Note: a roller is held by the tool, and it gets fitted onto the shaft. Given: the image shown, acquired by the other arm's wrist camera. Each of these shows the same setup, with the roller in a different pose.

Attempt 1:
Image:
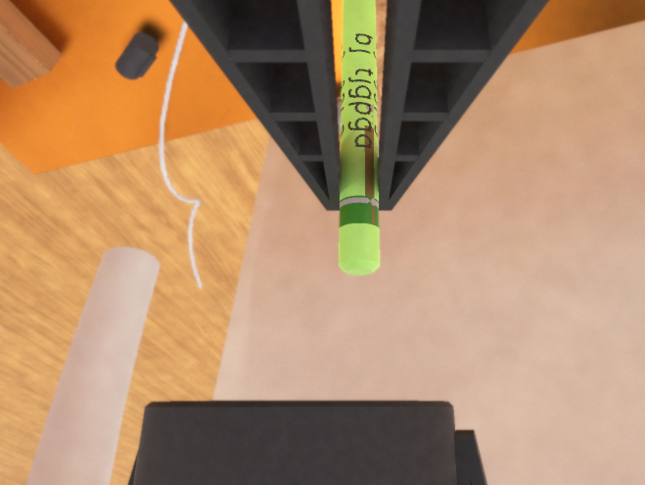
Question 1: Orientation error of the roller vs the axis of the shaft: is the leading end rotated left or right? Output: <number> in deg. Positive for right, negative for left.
0

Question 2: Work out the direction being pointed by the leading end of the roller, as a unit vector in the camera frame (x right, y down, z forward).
[0.00, -0.92, 0.40]

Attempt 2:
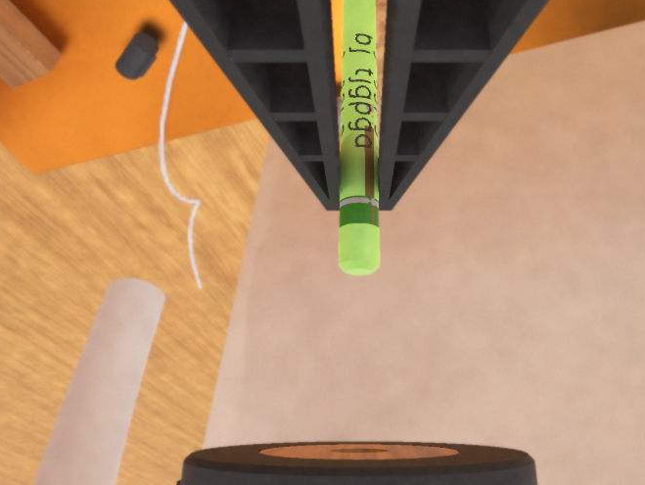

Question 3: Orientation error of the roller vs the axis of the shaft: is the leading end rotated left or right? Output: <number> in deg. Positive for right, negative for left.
0

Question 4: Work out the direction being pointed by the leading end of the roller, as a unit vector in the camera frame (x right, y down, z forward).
[0.00, -0.92, 0.40]

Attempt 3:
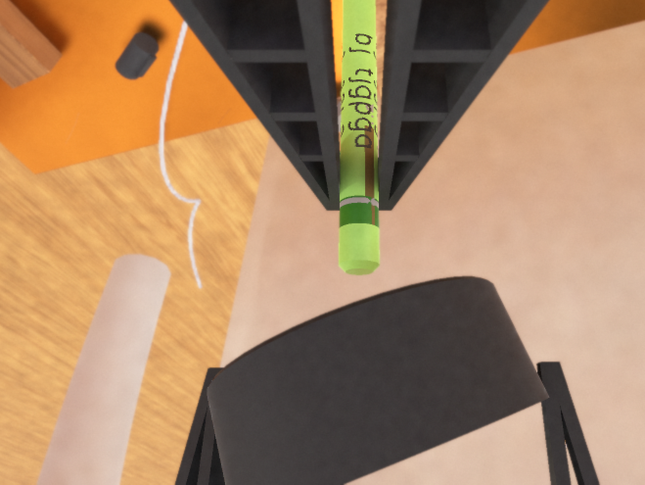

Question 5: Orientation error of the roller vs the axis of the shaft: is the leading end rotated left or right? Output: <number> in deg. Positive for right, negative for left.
-20

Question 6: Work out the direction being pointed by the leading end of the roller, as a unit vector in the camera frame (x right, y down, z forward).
[-0.34, -0.83, 0.45]

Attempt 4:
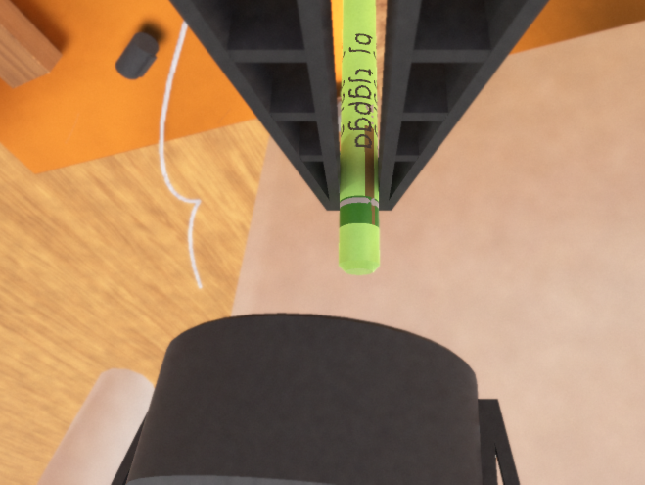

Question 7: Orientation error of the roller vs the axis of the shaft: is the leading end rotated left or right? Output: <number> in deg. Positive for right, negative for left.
5

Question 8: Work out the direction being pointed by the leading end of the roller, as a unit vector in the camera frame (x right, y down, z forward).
[0.07, -0.79, 0.61]

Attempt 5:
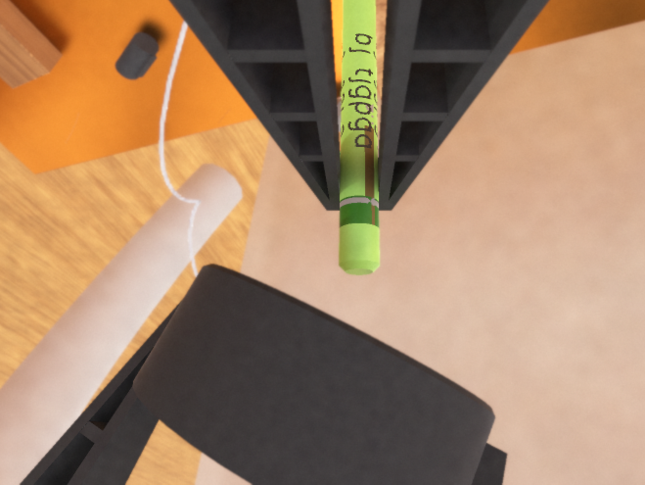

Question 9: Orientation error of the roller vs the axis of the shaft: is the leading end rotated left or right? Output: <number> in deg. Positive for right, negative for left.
26

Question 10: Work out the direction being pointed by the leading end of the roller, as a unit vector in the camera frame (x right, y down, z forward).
[0.44, -0.84, 0.32]

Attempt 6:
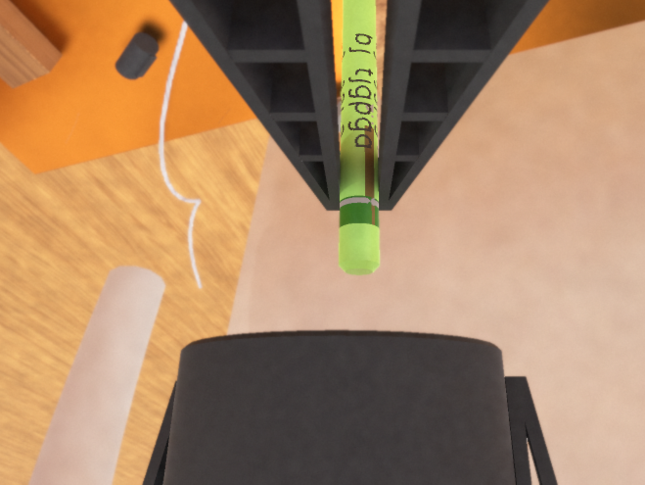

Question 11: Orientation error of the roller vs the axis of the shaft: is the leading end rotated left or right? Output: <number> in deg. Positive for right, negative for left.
0

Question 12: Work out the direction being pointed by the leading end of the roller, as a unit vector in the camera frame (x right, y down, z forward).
[0.00, -0.92, 0.40]

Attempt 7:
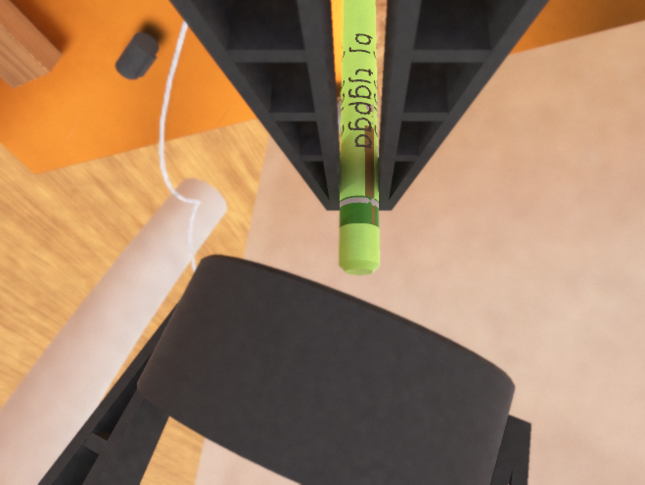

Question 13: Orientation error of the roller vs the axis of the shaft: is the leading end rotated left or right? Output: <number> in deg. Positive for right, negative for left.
21

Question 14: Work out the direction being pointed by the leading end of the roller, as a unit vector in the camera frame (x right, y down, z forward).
[0.37, -0.86, 0.35]

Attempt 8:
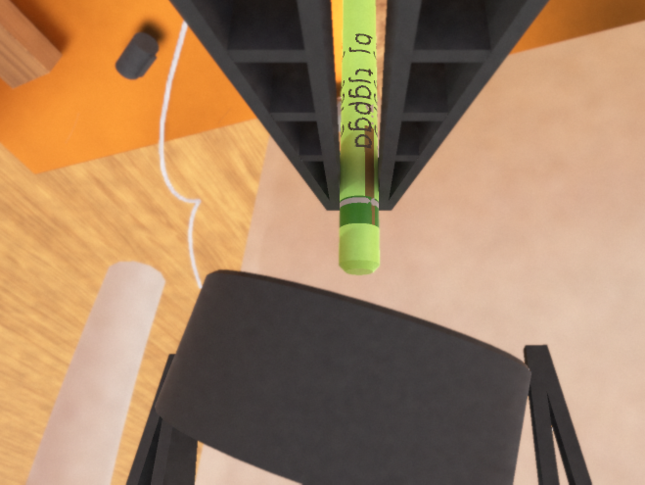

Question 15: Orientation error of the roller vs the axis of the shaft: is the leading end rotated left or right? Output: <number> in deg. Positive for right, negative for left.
16

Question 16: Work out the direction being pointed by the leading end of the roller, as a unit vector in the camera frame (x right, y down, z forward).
[0.28, -0.90, 0.34]
